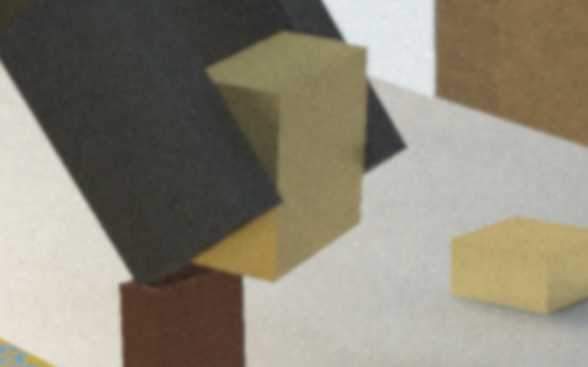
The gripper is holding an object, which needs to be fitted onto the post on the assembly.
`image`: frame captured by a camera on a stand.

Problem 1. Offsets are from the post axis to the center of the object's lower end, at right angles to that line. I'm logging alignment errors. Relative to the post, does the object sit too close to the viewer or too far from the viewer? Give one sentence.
It sits too close to the viewer.
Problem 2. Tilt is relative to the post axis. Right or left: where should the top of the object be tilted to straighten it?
left
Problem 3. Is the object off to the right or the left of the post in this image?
The right
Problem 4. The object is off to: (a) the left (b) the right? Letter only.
b
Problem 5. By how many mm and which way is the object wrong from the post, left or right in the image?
13.4 mm right
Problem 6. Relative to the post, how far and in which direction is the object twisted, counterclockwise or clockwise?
It's twisted 10° counterclockwise.
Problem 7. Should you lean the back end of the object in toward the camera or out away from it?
away
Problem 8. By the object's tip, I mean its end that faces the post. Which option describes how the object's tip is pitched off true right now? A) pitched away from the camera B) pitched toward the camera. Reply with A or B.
A
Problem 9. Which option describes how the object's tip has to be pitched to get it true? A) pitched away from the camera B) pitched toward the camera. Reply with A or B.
B
